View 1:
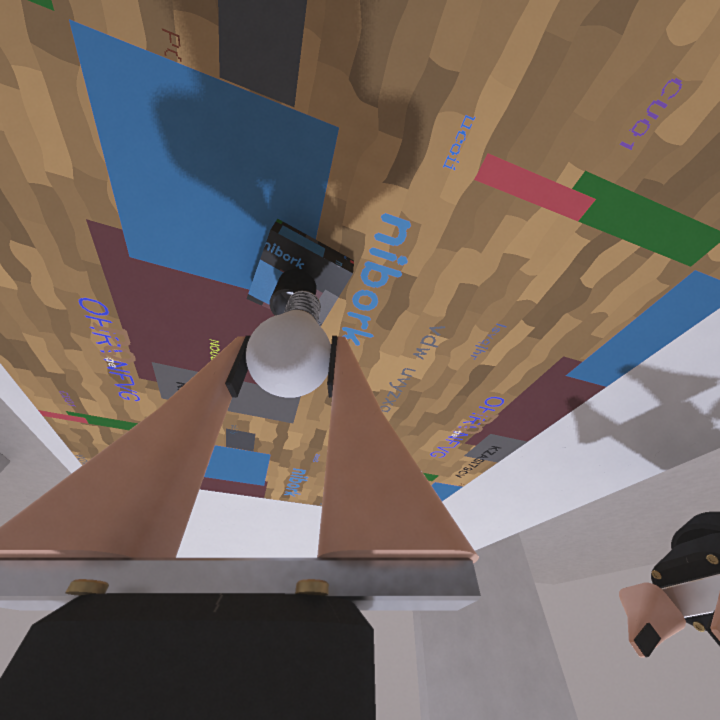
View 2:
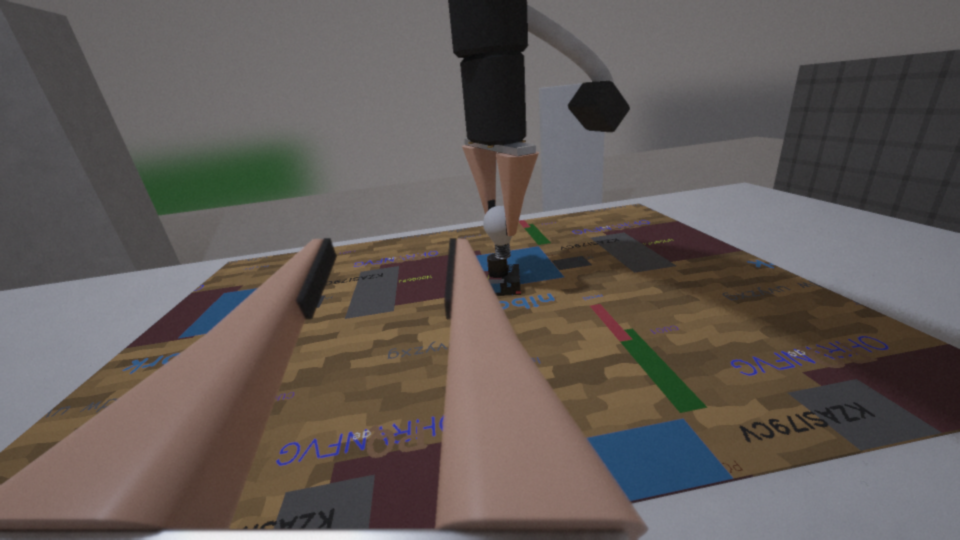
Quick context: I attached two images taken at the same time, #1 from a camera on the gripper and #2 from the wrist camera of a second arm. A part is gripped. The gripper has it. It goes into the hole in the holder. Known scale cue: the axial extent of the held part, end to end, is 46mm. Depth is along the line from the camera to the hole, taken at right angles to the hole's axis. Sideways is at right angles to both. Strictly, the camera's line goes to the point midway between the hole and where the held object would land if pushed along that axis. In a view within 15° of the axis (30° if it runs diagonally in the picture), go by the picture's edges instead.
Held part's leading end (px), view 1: (304, 303)
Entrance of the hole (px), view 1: (290, 307)
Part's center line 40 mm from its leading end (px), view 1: (285, 374)
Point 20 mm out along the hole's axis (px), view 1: (280, 337)
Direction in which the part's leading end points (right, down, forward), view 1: [0.03, -0.71, 0.70]
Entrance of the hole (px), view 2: (496, 256)
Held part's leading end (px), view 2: (503, 256)
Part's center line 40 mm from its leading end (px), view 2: (499, 213)
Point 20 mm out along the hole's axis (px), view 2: (494, 235)
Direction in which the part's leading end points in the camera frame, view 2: [0.11, 0.90, 0.42]
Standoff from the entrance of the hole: 1.6 mm
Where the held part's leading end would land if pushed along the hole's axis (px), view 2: (503, 258)
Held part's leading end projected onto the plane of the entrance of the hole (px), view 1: (305, 301)
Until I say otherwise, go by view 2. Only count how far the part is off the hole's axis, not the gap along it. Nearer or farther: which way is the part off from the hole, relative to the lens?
Nearer
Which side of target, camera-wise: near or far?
Near.
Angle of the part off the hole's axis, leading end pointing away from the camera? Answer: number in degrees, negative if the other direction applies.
0
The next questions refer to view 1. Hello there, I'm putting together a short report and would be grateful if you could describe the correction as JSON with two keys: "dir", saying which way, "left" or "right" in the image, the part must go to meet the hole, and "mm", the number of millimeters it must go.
{"dir": "left", "mm": 5.3}
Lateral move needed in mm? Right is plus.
-5.3 mm
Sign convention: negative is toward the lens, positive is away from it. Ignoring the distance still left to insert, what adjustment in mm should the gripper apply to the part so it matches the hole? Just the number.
5.4
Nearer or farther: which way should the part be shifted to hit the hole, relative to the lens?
Farther
